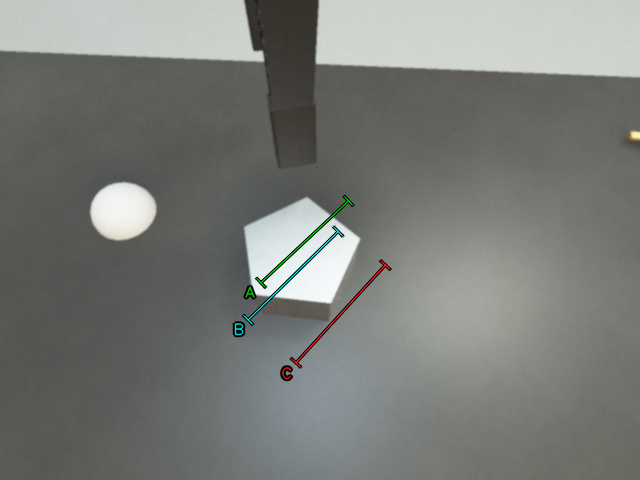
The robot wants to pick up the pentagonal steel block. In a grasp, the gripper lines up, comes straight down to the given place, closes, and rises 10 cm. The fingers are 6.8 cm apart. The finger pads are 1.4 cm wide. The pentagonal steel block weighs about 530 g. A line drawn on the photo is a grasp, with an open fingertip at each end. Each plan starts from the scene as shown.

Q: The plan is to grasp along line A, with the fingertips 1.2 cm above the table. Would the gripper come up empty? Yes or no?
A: Yes

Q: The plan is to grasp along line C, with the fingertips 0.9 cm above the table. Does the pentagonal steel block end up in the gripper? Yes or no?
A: No
